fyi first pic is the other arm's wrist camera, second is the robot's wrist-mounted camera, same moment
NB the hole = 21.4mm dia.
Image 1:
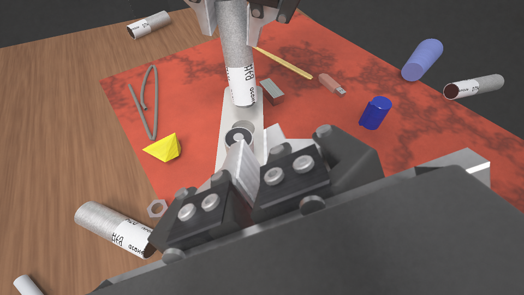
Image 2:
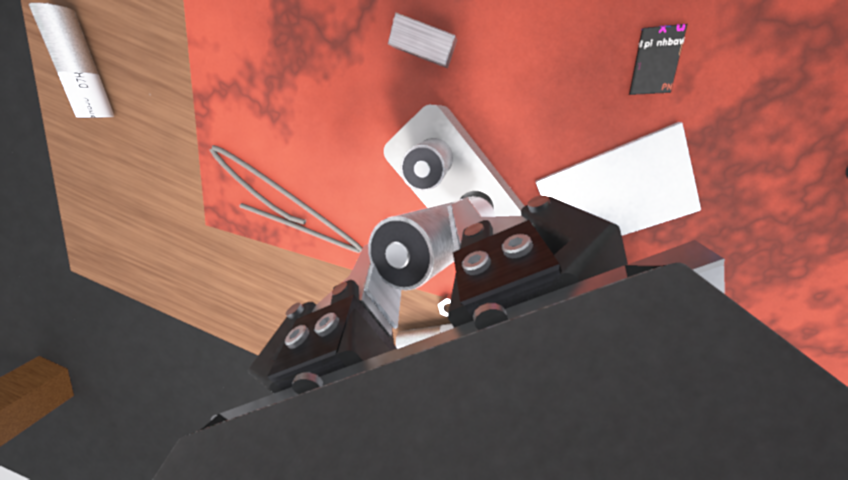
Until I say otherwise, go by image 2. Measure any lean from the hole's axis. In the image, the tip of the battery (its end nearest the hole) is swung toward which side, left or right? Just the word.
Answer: right

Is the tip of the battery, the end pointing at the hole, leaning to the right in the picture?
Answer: Yes

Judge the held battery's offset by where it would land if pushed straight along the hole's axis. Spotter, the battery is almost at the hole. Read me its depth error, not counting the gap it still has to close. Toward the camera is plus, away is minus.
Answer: +4.7 mm

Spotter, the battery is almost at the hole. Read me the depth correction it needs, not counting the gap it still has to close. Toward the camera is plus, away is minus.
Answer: -4.7 mm

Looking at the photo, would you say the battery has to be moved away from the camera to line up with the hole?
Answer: Yes

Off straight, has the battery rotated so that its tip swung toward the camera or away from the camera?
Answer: Away from the camera
